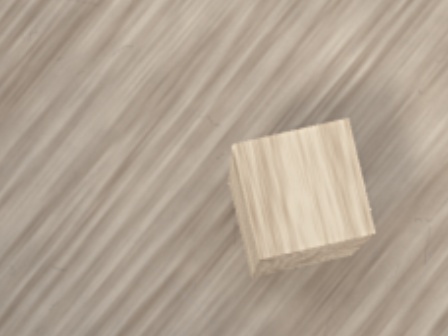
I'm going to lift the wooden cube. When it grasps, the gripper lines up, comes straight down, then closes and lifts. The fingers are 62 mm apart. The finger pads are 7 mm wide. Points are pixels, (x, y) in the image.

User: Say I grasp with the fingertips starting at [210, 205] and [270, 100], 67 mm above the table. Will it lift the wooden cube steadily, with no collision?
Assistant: No.
